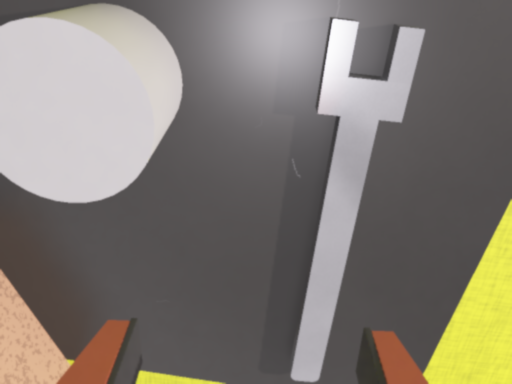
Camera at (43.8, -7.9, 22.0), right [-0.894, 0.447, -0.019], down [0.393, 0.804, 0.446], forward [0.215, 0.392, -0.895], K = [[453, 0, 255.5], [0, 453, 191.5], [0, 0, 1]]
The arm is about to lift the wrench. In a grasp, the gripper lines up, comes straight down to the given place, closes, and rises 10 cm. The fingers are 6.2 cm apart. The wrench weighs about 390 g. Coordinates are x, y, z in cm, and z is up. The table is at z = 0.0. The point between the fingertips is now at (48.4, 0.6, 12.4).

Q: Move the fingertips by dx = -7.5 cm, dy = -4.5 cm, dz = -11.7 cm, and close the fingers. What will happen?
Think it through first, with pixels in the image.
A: Open fingertips: (292, 20) and (433, 25)
Their height above the table: 0.7 cm
Way in: clear.
The fingers overlap it by 0.4 cm from their tips.
Width at the pads: 4.0 cm
Once gripped, the pads press on it head-on.
Weight: about 390 g
Center of mass: (336, 217), 9.7 cm horizontally from the middle of where it's gripped
That's more twist than the pads can resist.
Answer: It swings in the fingers, since they grip too far from its center of mass.

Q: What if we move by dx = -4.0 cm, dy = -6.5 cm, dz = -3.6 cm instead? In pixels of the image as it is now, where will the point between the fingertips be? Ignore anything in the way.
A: (277, 47)
